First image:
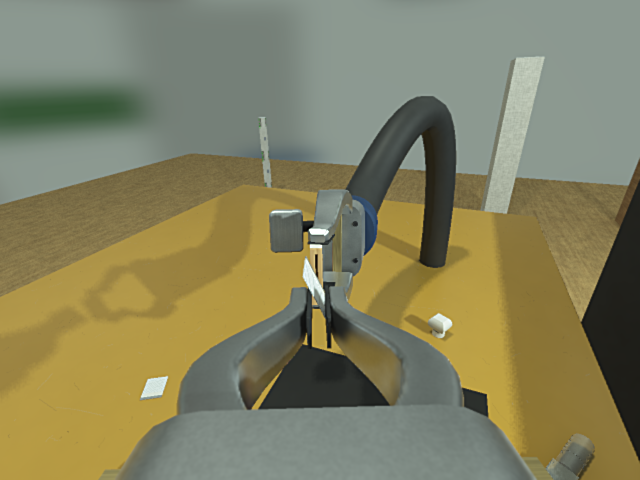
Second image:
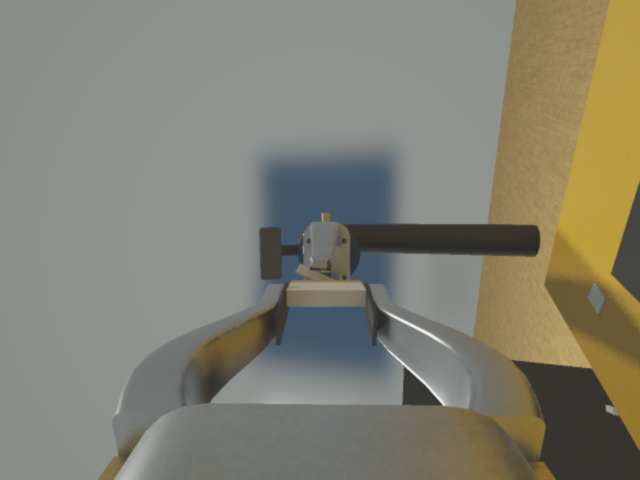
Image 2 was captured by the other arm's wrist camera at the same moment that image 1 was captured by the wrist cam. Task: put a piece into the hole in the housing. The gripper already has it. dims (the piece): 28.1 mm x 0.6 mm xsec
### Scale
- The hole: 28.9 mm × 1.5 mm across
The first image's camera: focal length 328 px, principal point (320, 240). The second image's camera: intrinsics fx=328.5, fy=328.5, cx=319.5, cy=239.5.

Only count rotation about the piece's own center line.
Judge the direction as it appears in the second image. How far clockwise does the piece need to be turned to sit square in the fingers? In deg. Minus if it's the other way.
-25
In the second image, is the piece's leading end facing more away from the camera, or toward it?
toward
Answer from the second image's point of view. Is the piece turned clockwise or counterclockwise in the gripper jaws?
clockwise
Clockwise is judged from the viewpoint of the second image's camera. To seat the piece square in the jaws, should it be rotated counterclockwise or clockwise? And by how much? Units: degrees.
25° counterclockwise
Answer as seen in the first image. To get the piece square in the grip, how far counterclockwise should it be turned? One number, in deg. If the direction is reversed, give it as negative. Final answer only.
-25
